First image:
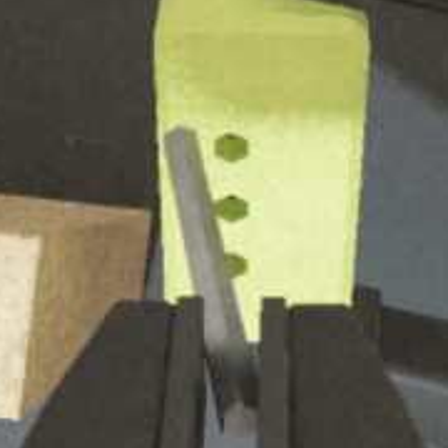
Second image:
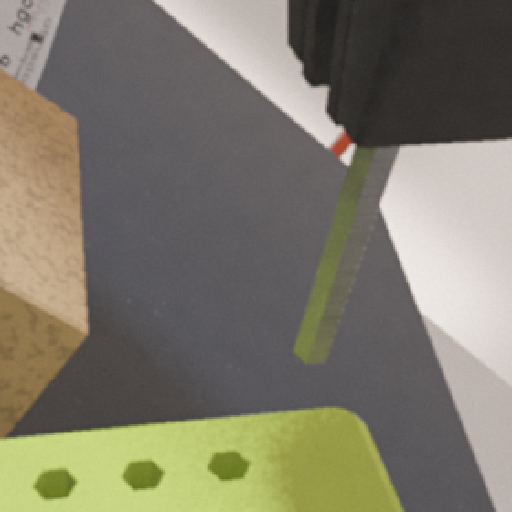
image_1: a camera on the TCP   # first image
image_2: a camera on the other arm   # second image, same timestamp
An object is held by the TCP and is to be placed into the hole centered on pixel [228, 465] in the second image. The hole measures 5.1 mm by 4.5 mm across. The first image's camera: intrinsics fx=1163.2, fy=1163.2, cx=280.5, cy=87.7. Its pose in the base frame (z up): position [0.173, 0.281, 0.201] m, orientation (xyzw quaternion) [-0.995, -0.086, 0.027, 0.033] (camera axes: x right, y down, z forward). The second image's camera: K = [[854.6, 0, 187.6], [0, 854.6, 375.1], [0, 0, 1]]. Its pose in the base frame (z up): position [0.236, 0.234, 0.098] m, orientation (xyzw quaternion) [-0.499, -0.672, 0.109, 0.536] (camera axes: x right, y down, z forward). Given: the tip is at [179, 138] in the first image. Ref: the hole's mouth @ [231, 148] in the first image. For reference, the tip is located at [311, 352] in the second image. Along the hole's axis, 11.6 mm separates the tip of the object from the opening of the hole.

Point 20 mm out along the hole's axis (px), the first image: [225, 255]
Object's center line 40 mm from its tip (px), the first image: [238, 399]
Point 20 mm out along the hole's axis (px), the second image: [239, 331]
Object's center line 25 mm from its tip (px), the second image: [367, 178]
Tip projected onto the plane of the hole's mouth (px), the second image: [300, 424]
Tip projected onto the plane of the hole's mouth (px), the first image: [186, 82]
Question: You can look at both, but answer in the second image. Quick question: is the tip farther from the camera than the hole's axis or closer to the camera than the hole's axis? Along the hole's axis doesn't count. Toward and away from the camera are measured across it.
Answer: Farther
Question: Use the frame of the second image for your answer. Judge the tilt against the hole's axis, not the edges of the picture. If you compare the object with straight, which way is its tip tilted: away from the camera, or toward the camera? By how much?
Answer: Away from the camera, 10 degrees
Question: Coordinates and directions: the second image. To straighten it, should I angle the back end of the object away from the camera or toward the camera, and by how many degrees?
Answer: Away from the camera, 10 degrees
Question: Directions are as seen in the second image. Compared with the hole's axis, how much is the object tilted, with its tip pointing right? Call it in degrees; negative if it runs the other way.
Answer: -5
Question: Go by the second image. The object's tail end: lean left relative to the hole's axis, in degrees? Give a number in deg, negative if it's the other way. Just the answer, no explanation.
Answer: -5
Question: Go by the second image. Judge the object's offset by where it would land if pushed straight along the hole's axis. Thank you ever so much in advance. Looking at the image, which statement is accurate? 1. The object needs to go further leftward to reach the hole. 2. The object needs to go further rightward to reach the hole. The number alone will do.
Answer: 1
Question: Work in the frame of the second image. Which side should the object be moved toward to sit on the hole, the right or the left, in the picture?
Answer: left
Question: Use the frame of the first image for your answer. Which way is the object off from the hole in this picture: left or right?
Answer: left
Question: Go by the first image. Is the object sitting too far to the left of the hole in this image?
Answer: Yes
